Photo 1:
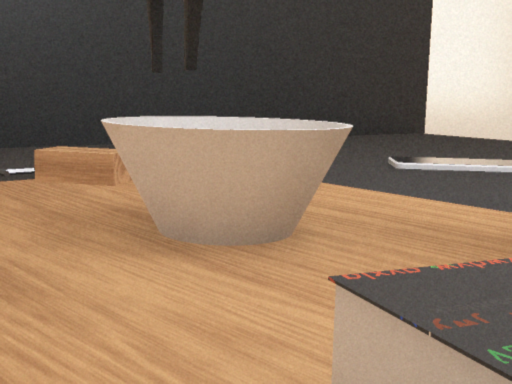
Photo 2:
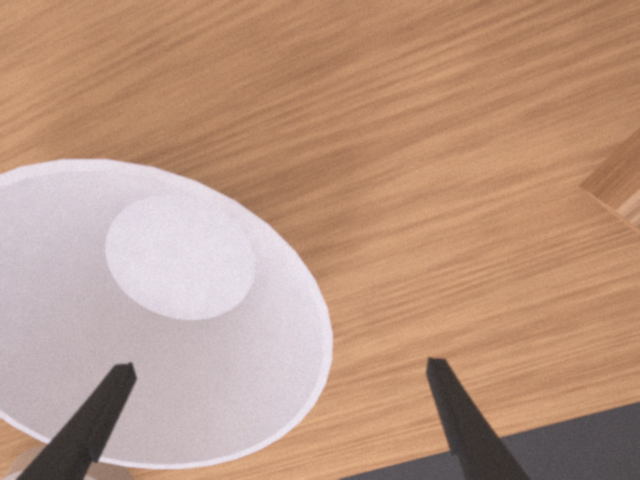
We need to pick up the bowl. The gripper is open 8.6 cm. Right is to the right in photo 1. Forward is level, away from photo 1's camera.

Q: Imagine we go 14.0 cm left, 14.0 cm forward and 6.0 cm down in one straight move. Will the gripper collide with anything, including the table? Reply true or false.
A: false
